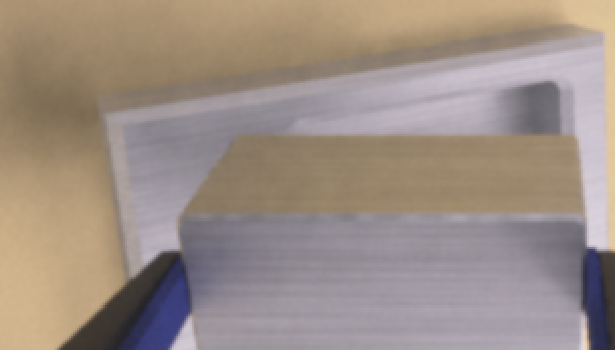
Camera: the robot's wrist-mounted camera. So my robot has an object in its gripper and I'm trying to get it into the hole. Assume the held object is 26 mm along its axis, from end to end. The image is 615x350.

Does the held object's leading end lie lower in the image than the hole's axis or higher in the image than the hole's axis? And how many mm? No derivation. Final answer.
higher, 5.6 mm

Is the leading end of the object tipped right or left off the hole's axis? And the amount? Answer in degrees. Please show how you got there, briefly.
Leading end at (409, 197)
20 mm back along its center line: (391, 268)
If it were straight, that would be at (464, 240)
The difference has a component of 66.3 px left
At about 6.65 px/mm, that's 66.3 / 6.65 = 10.0 mm
Its back end leans asin(10.0 / 20) = 30° that way, so its leading end points right
So: right, 30°

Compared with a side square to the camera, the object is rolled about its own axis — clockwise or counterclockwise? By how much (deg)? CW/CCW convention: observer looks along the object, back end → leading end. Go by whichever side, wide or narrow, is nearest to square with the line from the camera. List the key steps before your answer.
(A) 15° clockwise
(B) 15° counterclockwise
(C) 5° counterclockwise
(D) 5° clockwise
Across its leading end, its midline runs from (244, 197) to (573, 197)
Square to the camera, that would run from (245, 159) to (567, 235)
So it's rolled about 15° counterclockwise
So: B

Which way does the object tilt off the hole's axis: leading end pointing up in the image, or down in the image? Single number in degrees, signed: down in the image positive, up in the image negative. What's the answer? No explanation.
-9
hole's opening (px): (443, 168)
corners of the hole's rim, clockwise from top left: (292, 131), (564, 80), (568, 198), (307, 266)
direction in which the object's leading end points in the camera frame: [0.00, -0.37, 0.93]
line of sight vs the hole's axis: 30°
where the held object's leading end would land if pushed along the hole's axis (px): (354, 155)
